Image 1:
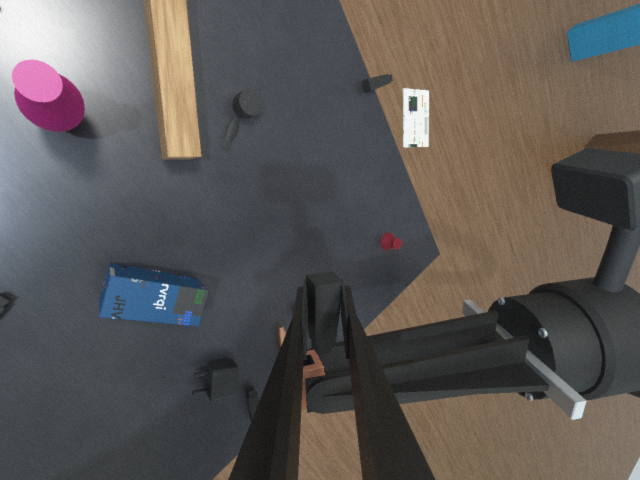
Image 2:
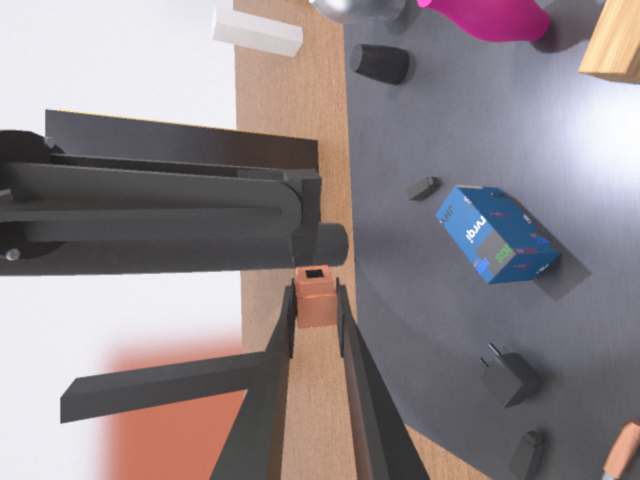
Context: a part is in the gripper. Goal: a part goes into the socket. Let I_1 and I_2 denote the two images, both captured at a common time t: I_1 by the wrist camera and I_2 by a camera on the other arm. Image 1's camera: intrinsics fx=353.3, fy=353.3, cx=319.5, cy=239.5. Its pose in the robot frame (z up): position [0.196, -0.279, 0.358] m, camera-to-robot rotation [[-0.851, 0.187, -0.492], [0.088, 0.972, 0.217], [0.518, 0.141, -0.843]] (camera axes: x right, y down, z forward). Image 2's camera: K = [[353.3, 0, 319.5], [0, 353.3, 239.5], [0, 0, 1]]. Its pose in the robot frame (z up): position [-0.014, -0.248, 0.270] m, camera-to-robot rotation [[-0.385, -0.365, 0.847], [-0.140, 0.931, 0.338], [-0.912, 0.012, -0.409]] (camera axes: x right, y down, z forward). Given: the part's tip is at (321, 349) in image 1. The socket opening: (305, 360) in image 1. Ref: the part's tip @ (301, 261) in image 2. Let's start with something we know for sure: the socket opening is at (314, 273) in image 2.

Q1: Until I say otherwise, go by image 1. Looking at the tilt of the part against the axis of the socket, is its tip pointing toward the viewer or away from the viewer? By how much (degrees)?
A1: 2° toward

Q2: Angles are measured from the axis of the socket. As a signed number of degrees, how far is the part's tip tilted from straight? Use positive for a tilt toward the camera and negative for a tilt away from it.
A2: +2°

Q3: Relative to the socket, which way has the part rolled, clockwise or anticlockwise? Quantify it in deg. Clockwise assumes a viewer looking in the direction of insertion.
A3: 4° anticlockwise

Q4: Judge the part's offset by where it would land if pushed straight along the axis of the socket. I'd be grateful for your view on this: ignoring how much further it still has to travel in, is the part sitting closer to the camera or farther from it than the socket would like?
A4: closer

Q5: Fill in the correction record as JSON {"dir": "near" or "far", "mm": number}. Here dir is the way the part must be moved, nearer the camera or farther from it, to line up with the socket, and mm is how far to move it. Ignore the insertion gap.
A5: {"dir": "far", "mm": 4}

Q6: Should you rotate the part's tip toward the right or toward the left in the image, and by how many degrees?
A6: Toward the right, 3°

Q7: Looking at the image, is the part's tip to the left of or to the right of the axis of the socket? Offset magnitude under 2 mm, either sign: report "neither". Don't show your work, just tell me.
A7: right

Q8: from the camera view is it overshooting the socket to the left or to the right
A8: to the right

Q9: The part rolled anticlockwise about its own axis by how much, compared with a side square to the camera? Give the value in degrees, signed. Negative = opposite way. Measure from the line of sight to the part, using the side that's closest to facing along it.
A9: 24

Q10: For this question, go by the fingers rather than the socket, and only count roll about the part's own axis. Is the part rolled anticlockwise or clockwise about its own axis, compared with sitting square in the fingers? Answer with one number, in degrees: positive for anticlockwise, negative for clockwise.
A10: 22
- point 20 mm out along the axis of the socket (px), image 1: (304, 328)
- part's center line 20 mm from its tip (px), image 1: (323, 314)
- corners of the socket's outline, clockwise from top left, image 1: (295, 357), (310, 354), (315, 363), (299, 367)
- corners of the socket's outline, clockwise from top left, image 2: (304, 270), (321, 268), (324, 277), (306, 278)
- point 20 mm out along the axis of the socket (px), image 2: (314, 234)
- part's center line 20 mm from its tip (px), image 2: (301, 219)
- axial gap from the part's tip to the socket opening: 10 mm
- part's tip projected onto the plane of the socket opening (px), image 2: (302, 282)
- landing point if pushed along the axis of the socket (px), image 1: (321, 365)
